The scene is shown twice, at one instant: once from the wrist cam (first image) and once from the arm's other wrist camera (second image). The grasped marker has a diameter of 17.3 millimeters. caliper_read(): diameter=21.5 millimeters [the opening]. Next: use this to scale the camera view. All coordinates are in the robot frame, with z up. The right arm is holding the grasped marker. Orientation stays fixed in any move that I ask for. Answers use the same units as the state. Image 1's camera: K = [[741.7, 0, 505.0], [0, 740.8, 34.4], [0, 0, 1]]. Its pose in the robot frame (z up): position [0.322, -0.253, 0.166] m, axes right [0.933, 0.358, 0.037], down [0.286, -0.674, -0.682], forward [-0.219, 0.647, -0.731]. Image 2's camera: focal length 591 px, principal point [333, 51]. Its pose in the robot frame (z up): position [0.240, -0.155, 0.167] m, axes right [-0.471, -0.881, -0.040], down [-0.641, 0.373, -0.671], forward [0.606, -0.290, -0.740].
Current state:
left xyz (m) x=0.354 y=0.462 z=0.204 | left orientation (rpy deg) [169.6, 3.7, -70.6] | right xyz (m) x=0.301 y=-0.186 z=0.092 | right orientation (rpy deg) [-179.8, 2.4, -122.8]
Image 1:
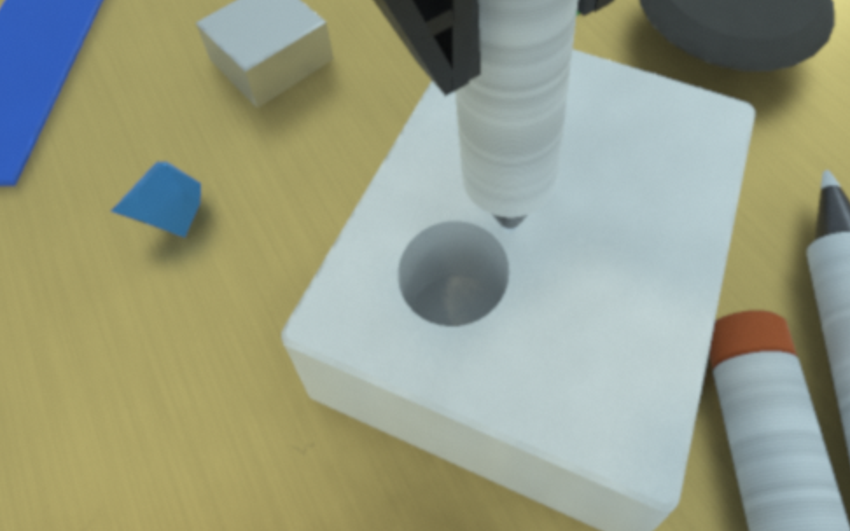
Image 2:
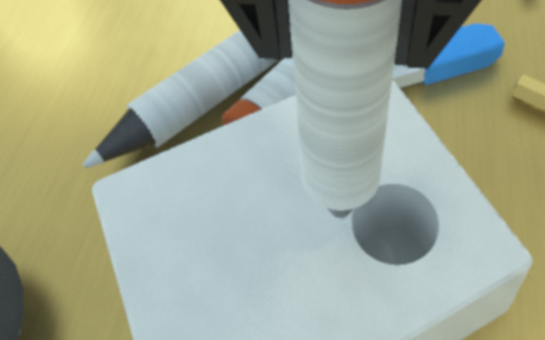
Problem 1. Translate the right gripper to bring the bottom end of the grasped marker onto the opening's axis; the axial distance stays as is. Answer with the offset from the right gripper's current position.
x=-0.007 y=-0.012 z=0.000
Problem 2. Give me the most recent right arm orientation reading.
[-179.8, 2.4, -122.8]
